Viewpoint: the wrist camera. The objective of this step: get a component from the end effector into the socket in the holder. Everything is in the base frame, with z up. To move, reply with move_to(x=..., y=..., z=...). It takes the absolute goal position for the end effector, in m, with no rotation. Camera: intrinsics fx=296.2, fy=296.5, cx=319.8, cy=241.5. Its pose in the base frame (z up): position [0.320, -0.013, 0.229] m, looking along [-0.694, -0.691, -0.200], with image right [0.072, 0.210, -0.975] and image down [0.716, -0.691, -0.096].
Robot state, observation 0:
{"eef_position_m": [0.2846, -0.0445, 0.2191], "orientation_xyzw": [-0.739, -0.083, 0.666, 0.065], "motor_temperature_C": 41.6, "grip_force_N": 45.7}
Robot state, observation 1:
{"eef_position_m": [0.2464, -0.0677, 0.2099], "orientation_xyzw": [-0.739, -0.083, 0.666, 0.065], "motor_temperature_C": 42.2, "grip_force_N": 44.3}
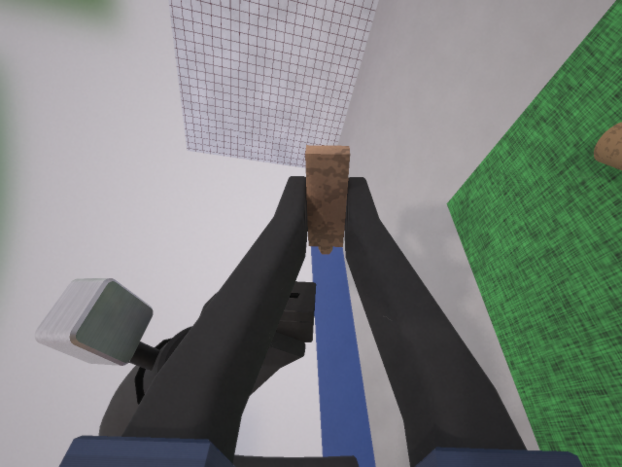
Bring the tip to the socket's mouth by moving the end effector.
move_to(x=0.2528, y=-0.0851, z=0.2190)

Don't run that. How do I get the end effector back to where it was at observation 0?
move_to(x=0.2846, y=-0.0445, z=0.2191)

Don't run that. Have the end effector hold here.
move_to(x=0.2464, y=-0.0677, z=0.2099)
